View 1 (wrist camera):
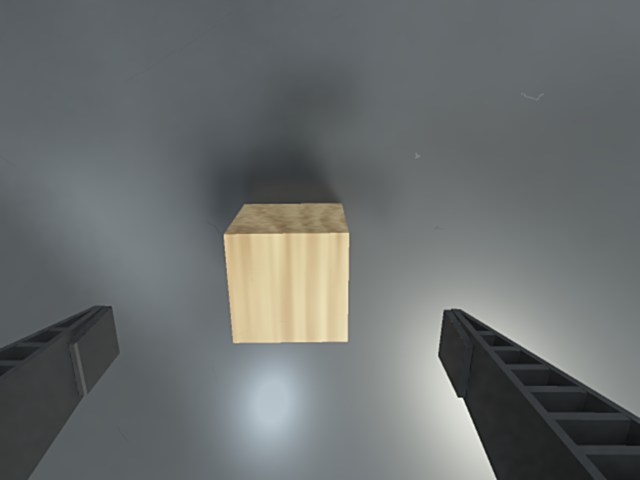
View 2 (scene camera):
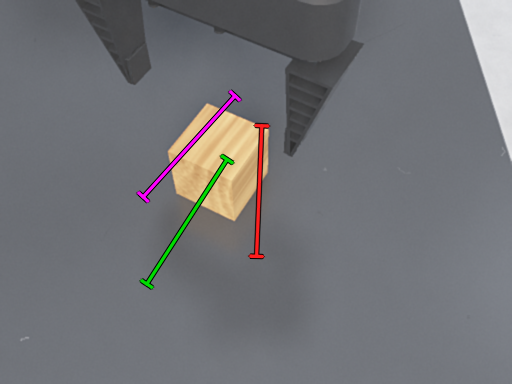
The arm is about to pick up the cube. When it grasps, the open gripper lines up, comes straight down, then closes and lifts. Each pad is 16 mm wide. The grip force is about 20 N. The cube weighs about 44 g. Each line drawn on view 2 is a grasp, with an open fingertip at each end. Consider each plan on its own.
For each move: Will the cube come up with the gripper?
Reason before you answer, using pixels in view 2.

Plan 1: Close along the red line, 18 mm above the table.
Open fingertips: [256, 256] and [261, 125]
Way in: clear.
The fingers overlap it by 24 mm from their tips.
They meet a corner or a slope.
That's too steep for friction to hold.
Answer: No.

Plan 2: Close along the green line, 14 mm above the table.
Open fingertips: [146, 284] and [227, 159]
Way in: a finger hits the cube at [213, 125].
Answer: No.
